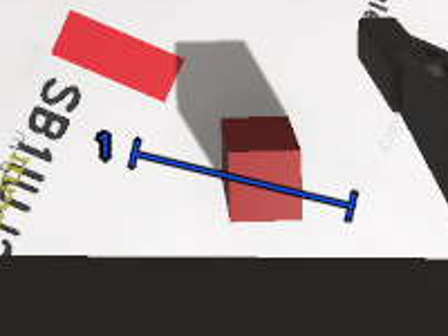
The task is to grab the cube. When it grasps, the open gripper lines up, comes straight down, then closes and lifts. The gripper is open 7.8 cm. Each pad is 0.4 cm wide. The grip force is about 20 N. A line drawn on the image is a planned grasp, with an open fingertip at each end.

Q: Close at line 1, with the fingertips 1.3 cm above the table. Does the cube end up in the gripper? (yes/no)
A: yes
